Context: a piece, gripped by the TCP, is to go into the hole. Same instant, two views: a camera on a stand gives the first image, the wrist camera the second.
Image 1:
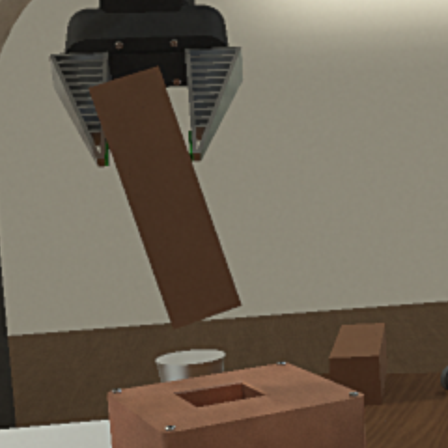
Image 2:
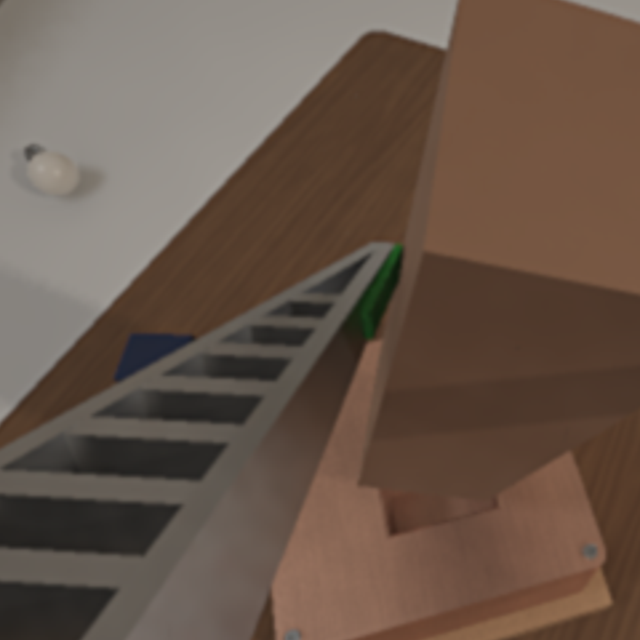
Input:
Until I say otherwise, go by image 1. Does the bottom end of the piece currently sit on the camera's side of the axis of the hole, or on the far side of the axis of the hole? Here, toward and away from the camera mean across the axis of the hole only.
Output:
far side
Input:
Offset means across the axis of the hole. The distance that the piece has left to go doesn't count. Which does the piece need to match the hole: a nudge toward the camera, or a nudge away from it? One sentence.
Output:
It needs a nudge toward the camera.
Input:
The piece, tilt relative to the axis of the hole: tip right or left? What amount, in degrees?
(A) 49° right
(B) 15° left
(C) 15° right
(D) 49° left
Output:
C
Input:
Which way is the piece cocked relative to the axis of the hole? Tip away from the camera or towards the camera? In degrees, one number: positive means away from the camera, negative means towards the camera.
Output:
-7
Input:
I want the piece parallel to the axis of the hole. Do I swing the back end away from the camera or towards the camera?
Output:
towards
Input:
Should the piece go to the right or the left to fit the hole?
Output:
It should go to the right.
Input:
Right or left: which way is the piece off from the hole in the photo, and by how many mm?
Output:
Left, 4 mm
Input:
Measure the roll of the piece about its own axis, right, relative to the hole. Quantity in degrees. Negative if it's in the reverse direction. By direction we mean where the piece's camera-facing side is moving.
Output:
-19
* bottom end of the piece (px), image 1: x=208, y=316
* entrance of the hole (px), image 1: x=220, y=393
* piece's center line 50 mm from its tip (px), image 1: x=179, y=232
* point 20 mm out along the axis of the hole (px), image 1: x=218, y=359
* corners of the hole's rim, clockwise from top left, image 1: x=174, y=392, x=241, y=381, x=268, y=394, x=198, y=406
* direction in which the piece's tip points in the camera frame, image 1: [0.32, 0.95, 0.03]
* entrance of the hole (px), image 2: x=432, y=467
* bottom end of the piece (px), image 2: x=431, y=430
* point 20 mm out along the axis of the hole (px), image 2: x=427, y=448
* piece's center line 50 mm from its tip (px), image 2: x=462, y=380
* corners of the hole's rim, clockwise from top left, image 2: x=370, y=432, x=472, y=407, x=499, y=505, x=388, y=535
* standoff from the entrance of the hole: 45 mm
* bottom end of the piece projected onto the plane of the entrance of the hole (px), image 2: x=442, y=476
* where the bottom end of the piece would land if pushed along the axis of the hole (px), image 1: x=213, y=393
